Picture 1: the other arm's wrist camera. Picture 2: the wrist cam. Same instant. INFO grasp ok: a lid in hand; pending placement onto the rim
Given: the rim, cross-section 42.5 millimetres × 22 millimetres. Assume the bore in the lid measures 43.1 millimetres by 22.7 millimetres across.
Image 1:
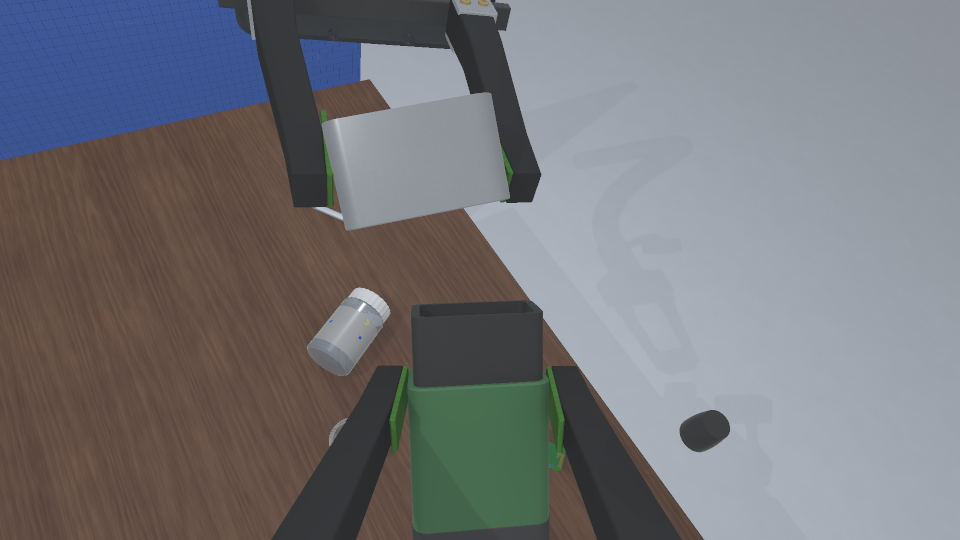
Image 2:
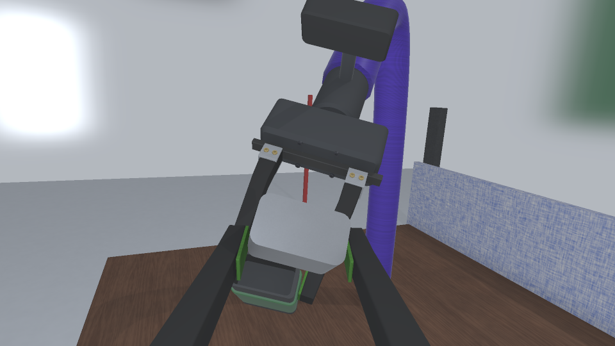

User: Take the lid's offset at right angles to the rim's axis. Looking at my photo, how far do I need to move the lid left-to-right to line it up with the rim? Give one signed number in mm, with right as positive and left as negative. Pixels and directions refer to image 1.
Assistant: +14 mm
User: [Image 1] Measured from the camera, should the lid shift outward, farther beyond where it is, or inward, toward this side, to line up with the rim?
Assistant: Outward
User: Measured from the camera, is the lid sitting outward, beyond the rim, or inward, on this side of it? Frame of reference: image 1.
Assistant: Inward
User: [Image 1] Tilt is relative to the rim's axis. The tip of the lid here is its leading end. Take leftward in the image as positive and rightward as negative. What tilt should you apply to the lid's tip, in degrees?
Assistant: 10°
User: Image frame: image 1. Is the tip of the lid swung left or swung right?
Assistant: It's swung right.
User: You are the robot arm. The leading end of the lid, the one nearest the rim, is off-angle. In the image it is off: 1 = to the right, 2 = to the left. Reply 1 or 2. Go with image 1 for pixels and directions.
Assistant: 1
